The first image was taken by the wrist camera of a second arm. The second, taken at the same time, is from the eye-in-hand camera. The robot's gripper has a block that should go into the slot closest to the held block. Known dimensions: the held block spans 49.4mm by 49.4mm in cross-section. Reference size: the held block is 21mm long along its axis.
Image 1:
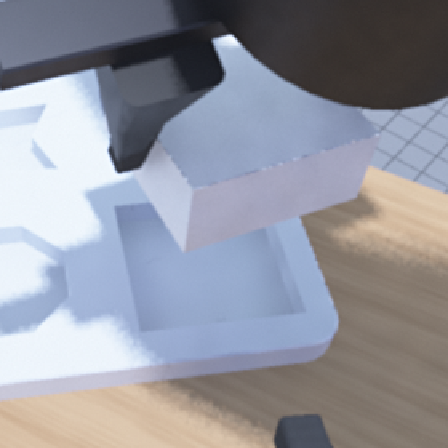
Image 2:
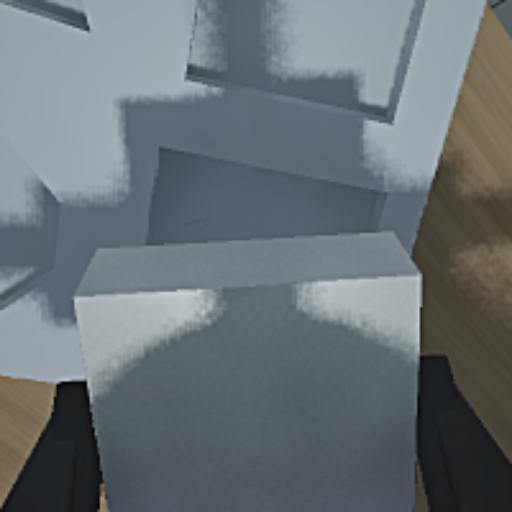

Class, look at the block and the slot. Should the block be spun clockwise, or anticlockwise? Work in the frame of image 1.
clockwise
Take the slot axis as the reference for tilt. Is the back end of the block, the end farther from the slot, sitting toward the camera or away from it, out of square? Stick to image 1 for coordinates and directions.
Away from it
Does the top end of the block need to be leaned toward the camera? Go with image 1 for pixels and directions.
Yes
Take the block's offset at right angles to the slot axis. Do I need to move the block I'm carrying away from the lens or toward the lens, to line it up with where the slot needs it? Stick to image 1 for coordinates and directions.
I need to move it away from the lens.
